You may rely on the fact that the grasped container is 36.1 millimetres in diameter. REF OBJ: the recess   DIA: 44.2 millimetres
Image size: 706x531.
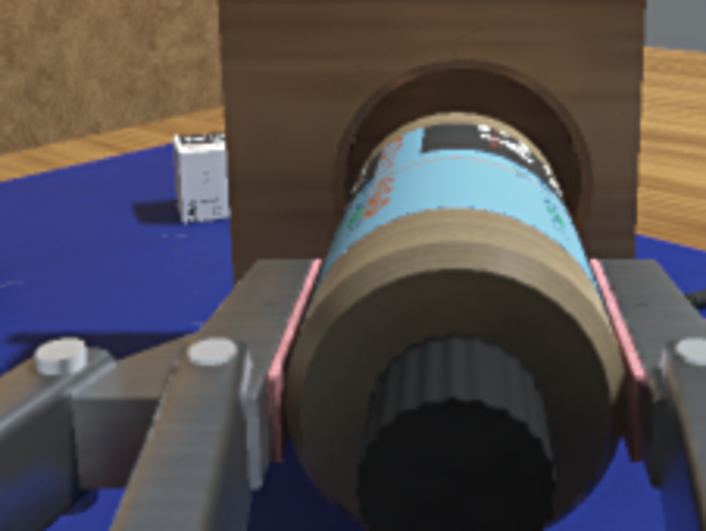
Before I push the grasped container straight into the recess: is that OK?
Yes. It's lined up and straight, so push it straight in.
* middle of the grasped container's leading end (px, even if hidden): [456, 211]
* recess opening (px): [462, 188]
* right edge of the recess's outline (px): [582, 186]
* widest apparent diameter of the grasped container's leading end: 185 px
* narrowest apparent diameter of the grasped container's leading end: 175 px
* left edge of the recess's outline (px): [343, 189]
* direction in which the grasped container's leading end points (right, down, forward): [0.00, -0.20, 0.98]
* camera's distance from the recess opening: 16.3 cm
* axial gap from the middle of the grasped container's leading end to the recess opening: 10.5 mm
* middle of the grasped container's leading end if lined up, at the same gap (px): [463, 206]
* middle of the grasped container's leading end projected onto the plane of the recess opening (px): [456, 193]
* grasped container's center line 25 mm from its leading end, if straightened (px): [456, 269]
